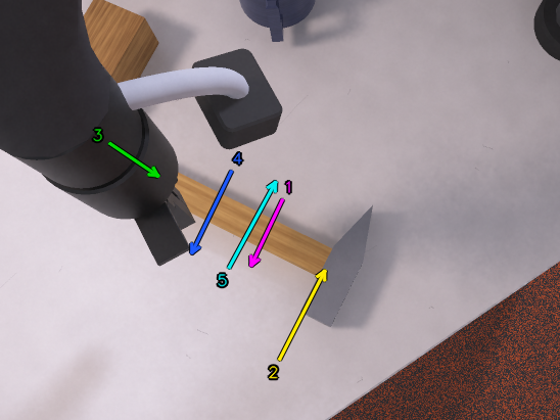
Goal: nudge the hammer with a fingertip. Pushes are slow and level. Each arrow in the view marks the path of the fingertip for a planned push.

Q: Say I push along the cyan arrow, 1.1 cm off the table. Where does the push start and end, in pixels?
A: From (229, 267) to (275, 182)

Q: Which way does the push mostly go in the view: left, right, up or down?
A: up

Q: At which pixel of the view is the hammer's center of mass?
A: (327, 267)

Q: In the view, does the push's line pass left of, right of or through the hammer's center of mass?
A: Left of it

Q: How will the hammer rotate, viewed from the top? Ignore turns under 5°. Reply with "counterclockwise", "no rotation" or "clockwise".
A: clockwise
